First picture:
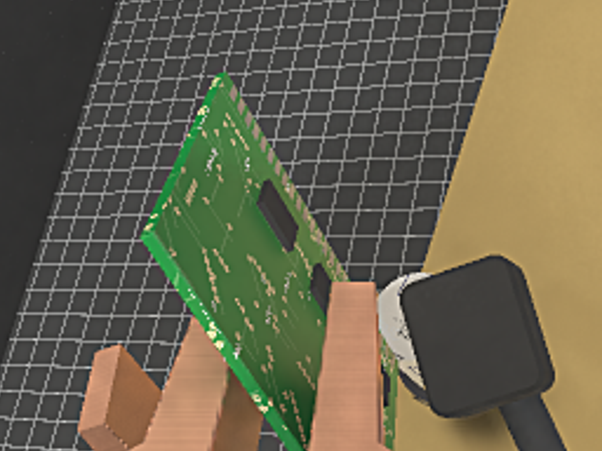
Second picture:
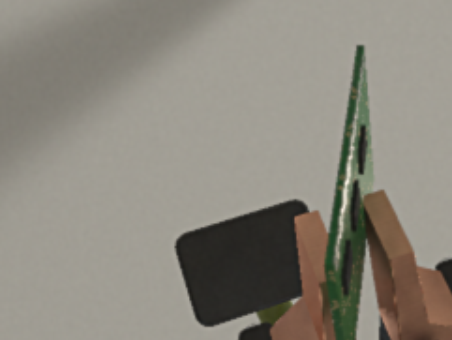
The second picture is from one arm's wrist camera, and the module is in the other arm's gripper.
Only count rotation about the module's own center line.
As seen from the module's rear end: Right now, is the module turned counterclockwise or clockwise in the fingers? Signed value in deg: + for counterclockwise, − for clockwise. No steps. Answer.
24

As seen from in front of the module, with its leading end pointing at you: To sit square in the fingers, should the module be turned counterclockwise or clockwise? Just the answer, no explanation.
counterclockwise
